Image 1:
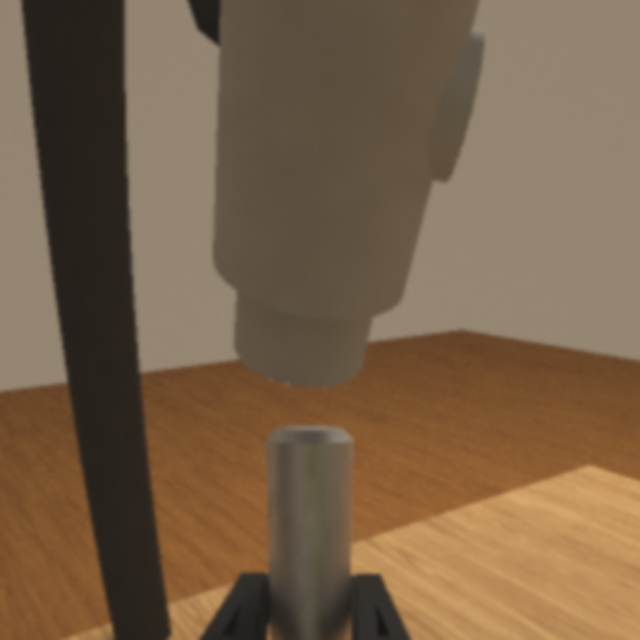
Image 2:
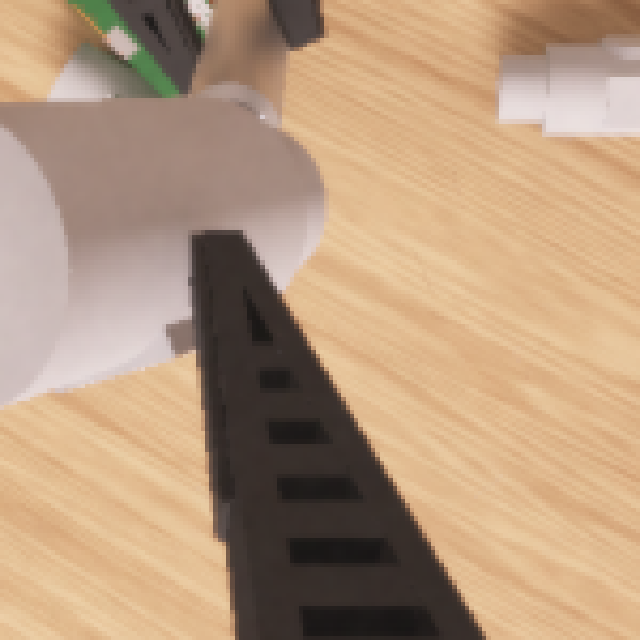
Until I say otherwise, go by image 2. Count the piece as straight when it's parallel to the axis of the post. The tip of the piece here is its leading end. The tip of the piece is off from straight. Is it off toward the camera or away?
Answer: away
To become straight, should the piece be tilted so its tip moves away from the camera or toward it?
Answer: It should be tilted so its tip moves toward the camera.
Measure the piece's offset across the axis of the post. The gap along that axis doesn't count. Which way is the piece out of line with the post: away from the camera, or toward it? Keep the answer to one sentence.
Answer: It is out of line away from the camera.
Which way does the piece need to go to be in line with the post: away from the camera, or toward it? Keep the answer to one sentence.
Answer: It needs to go toward the camera.
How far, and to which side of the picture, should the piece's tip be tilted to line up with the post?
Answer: 27° to the left
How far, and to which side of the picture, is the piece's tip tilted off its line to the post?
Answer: 27° to the right
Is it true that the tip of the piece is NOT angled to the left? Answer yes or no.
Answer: yes
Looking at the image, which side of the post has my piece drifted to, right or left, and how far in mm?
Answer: Right, 5.6 mm
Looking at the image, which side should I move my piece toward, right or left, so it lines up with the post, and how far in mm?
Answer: Left, 5.6 mm
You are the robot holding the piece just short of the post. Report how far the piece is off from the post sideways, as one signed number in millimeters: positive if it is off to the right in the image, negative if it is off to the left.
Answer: +5.6 mm
